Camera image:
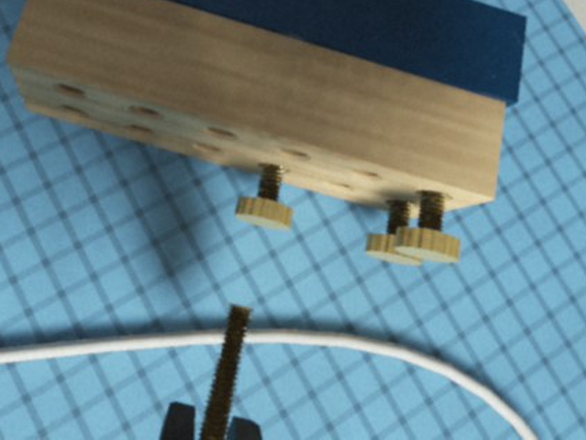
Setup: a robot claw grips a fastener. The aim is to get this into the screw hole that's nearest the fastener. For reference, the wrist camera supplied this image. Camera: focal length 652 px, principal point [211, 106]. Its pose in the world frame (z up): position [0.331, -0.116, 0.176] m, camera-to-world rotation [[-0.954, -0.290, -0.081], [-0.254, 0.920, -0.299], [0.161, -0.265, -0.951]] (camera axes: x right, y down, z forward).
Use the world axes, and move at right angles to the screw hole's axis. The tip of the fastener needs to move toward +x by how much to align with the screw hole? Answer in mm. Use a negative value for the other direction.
-4.0
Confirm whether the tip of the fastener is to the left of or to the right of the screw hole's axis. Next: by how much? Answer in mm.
Left, 4.0 mm
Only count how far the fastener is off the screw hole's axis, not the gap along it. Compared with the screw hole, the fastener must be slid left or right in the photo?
Right
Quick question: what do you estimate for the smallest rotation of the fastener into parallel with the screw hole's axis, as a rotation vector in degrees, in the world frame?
[0, 0, 0]
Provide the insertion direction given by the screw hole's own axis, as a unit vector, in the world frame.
[0.01, -1.00, 0.00]
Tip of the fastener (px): [241, 305]
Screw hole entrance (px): [292, 154]
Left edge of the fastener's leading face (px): [228, 302]
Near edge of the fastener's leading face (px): [241, 305]
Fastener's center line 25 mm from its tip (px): [213, 430]
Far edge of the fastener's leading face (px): [241, 306]
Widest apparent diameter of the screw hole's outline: 29 px
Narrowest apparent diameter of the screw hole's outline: 8 px
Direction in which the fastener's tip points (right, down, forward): [0.24, -0.92, 0.30]
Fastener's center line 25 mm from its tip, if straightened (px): [213, 430]
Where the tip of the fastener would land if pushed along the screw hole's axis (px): [275, 150]
